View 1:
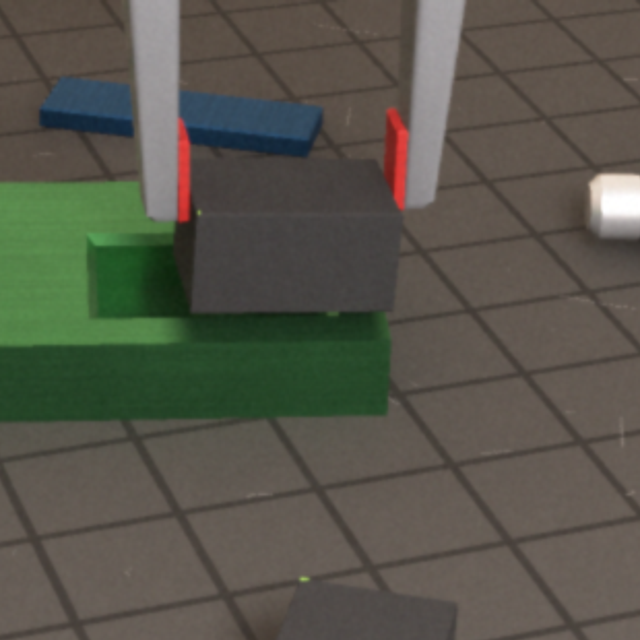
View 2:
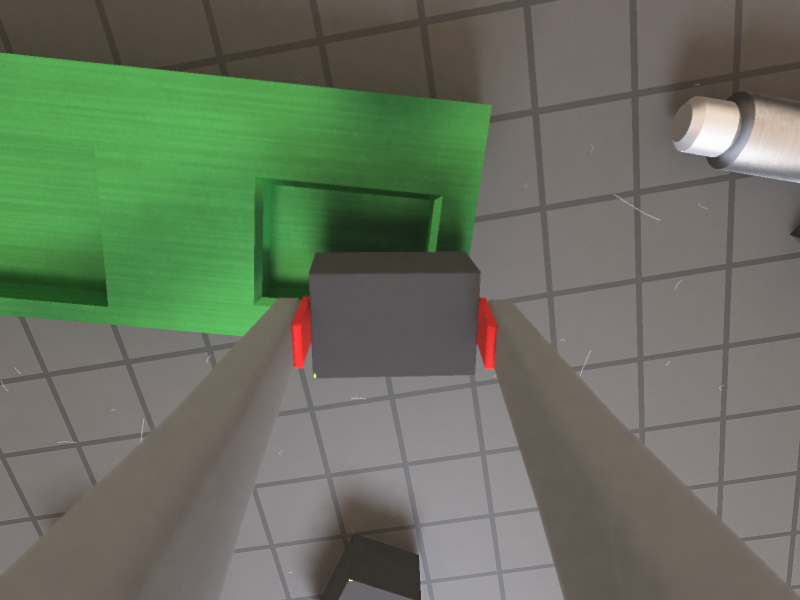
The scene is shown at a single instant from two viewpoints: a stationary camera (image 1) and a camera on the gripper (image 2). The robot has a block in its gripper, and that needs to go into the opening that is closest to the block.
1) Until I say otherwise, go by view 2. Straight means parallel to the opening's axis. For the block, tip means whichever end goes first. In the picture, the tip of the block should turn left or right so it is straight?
right
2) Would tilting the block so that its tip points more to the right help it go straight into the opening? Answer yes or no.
yes
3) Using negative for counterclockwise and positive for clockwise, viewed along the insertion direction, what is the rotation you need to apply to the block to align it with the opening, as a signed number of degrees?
+5°
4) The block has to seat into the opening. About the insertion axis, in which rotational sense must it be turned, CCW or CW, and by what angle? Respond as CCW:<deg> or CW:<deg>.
CW:5
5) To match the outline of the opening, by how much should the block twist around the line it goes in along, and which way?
Clockwise, 5°.
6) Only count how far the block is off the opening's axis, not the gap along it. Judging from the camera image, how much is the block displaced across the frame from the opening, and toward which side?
15.2 mm toward the right
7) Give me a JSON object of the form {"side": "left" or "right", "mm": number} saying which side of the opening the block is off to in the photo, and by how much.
{"side": "right", "mm": 15.2}
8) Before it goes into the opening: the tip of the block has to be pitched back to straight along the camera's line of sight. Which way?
Toward the lens
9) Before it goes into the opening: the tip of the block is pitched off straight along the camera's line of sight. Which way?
Away from the lens
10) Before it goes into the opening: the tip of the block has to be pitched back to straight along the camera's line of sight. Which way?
Toward the lens
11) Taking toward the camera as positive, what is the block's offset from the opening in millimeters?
-10.7 mm
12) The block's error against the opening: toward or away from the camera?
Away
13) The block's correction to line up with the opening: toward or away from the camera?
Toward
